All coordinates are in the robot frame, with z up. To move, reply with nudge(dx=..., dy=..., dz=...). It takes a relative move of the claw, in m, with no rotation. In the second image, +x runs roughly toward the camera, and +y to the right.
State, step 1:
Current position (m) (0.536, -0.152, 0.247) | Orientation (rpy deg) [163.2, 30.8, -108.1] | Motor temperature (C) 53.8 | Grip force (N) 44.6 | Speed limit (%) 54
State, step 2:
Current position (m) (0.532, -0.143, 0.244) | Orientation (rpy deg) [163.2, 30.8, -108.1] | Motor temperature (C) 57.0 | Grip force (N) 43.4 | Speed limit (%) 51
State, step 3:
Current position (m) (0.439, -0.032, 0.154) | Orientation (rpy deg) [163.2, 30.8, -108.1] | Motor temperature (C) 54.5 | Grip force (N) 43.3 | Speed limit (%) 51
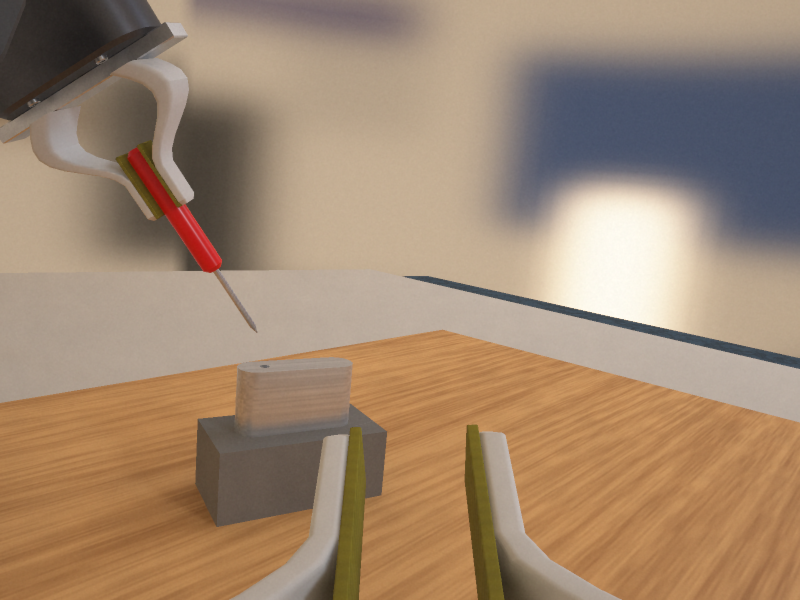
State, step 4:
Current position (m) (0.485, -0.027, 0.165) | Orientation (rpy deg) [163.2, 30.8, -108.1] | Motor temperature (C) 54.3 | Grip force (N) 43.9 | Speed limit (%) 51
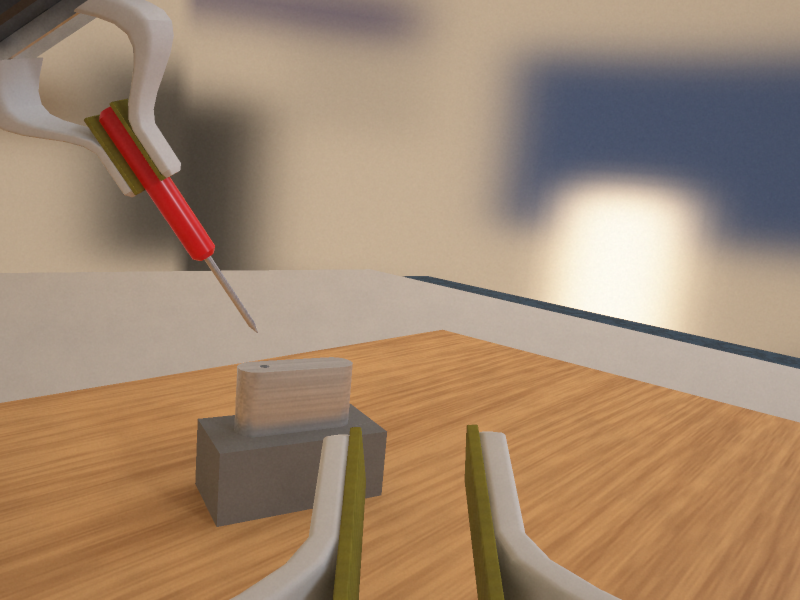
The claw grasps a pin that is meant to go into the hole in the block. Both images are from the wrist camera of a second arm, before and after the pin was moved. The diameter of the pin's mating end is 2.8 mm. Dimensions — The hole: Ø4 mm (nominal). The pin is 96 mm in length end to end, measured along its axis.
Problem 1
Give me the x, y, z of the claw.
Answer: (0.485, -0.027, 0.165)
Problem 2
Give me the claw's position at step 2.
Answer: (0.532, -0.143, 0.244)
